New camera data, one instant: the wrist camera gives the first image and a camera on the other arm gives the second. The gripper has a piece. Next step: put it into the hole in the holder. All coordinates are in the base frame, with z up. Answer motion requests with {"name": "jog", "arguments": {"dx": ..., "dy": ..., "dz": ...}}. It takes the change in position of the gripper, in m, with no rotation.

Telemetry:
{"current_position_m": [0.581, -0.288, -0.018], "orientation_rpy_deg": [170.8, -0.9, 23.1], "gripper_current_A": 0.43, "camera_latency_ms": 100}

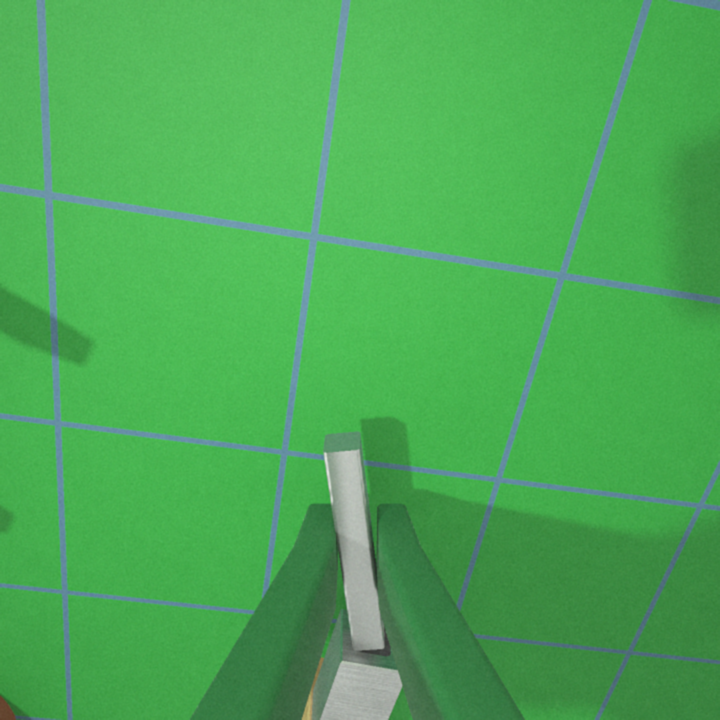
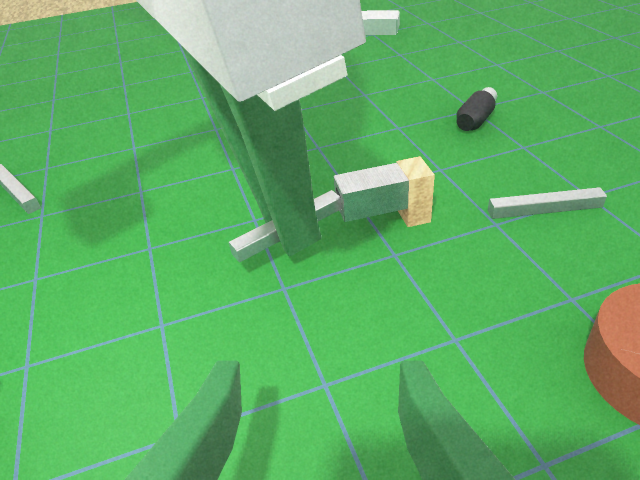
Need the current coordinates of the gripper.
[0.581, -0.288, -0.018]
